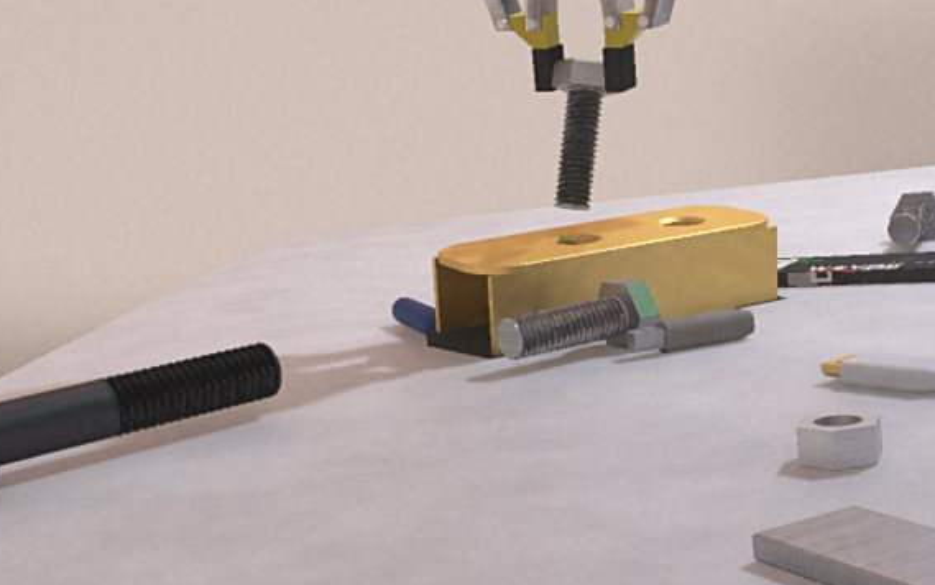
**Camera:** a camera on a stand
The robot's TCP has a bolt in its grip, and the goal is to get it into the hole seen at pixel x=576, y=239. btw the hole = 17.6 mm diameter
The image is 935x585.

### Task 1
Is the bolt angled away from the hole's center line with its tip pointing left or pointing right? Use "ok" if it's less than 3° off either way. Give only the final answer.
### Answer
left

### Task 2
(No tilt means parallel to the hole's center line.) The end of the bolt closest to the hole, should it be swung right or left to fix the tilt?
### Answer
It should be swung right.

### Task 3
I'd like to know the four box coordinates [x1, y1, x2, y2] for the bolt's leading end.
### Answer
[554, 205, 588, 210]

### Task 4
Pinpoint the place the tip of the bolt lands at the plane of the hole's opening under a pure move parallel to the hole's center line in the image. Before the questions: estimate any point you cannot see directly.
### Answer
(572, 230)

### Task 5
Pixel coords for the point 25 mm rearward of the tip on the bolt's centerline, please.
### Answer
(578, 149)

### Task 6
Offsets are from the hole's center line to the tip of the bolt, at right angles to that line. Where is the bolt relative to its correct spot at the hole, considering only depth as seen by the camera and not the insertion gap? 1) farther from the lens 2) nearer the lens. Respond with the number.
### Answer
1

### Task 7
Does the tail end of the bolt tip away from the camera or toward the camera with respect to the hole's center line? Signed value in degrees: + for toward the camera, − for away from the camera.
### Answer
-16

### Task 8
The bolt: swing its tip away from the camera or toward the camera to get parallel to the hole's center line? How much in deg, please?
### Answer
16° away

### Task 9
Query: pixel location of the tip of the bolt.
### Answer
(571, 208)

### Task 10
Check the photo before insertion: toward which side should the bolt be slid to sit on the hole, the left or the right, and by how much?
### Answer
The right, 1 mm

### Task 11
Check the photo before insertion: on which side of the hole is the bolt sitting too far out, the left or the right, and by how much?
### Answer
The left, 1 mm

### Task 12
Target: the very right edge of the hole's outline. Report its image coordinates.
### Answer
(597, 238)

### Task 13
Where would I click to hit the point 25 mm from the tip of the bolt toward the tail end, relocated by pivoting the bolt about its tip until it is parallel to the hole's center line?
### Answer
(569, 148)

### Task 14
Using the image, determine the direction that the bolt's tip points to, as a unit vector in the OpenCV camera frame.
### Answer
[-0.11, 0.99, 0.02]
